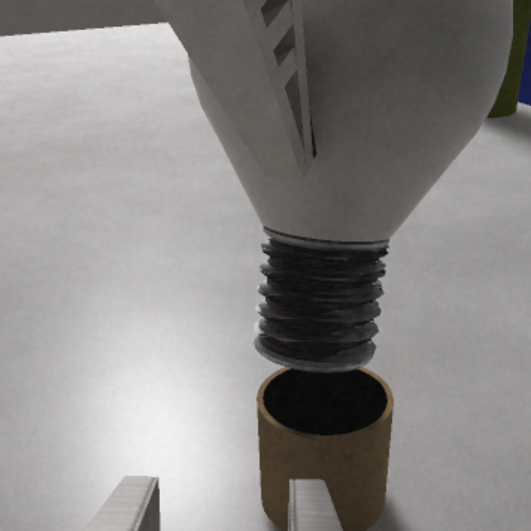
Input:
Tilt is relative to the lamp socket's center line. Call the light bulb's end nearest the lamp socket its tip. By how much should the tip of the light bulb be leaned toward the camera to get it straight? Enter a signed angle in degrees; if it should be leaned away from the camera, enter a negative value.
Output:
-12°

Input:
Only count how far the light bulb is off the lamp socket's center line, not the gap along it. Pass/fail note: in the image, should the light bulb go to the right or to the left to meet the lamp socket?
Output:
To the right

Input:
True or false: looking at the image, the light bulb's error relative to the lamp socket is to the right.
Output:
False

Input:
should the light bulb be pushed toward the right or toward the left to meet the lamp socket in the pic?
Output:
toward the right

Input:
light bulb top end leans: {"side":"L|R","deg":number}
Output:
{"side":"R","deg":5}

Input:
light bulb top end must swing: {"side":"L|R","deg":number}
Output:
{"side":"L","deg":5}

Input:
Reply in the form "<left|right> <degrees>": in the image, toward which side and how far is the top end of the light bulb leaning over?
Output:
right 5
